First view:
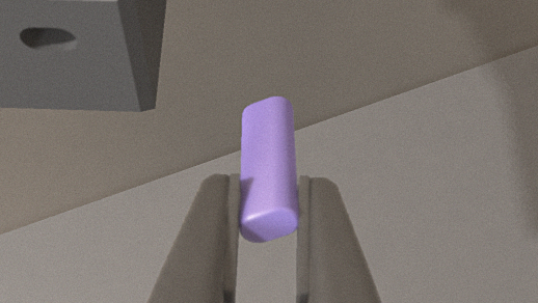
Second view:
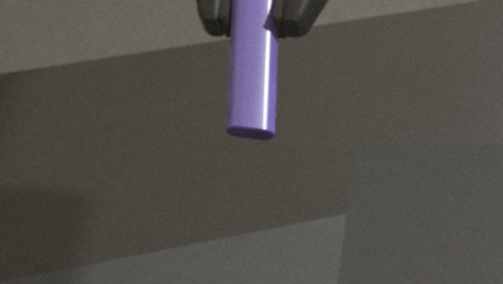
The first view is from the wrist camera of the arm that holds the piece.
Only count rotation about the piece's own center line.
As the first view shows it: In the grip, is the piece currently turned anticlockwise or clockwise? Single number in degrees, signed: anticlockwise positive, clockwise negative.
24
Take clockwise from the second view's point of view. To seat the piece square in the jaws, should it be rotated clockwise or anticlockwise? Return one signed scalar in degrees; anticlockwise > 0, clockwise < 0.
24
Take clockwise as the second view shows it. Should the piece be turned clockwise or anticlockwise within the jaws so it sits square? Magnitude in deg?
anticlockwise, 24°
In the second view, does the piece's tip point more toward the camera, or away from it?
toward
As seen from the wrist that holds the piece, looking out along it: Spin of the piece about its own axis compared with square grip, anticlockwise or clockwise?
anticlockwise
